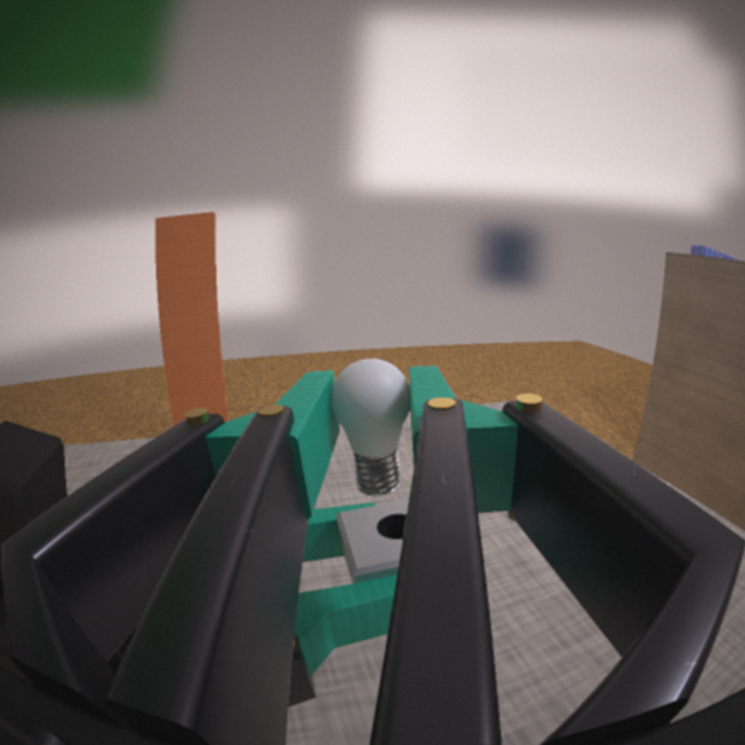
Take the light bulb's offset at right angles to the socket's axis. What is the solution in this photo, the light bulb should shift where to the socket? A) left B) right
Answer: B
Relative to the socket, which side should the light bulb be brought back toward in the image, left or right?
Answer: Right
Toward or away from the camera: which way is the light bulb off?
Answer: Toward the camera
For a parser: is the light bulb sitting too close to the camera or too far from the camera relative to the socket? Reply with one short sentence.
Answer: It is too close to the camera.
